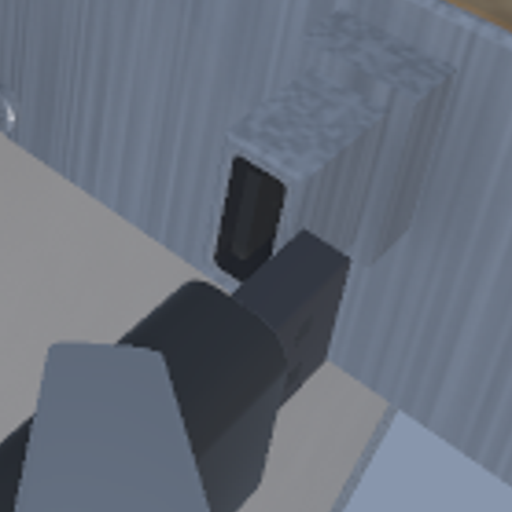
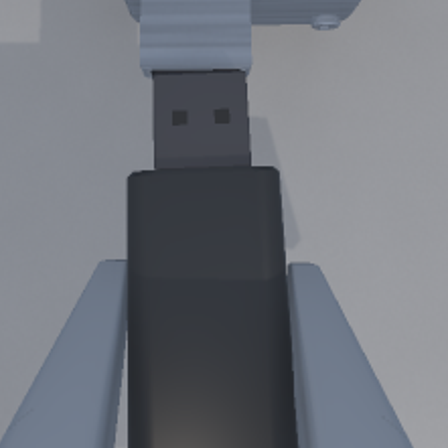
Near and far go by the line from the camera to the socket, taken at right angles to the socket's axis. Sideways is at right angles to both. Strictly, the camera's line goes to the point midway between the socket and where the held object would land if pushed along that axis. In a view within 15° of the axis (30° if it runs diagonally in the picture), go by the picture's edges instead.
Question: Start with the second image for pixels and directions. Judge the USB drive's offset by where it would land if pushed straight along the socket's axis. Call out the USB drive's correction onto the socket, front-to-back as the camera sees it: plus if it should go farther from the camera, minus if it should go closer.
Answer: +8 mm
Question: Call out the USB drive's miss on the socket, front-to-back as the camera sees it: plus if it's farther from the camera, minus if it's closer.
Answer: -8 mm
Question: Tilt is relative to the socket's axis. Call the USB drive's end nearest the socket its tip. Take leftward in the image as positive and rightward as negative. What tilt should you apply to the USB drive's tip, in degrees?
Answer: -2°
